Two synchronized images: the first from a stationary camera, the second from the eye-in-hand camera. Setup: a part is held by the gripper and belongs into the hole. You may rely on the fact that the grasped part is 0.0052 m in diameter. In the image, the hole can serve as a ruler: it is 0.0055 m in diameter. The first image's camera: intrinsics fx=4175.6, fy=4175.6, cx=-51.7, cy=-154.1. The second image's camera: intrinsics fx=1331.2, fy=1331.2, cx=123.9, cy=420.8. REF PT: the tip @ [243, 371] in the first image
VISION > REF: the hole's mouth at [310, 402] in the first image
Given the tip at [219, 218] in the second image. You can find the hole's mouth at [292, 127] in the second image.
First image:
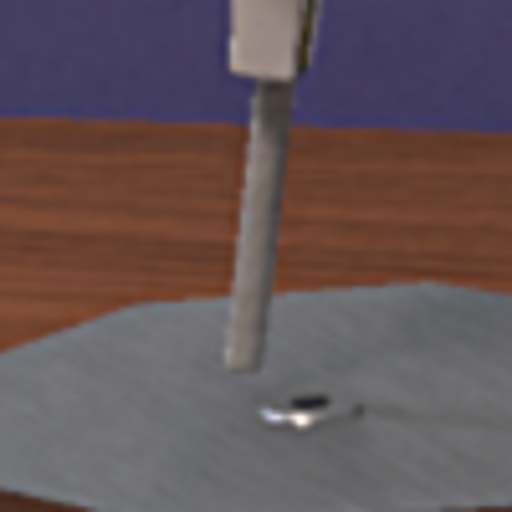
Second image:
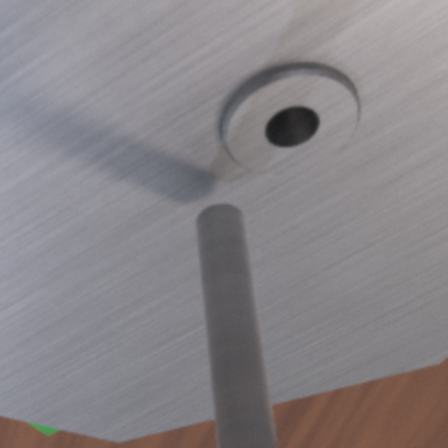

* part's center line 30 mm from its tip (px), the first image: [268, 149]
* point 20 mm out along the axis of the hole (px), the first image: [301, 254]
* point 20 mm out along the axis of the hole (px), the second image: [339, 283]
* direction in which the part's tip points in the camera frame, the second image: [-0.03, -0.73, 0.68]
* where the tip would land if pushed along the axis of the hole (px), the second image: [215, 203]
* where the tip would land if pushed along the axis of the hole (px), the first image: [244, 387]
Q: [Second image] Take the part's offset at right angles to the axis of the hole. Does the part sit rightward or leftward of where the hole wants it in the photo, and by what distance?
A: Leftward, 9 mm
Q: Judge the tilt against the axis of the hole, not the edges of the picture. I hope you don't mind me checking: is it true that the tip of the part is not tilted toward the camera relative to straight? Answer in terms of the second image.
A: Yes
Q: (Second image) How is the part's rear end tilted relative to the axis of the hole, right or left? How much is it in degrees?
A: left, 4 degrees
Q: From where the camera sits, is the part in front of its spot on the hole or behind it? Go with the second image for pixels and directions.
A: behind
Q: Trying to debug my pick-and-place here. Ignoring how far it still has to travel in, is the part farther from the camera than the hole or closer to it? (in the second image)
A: Farther
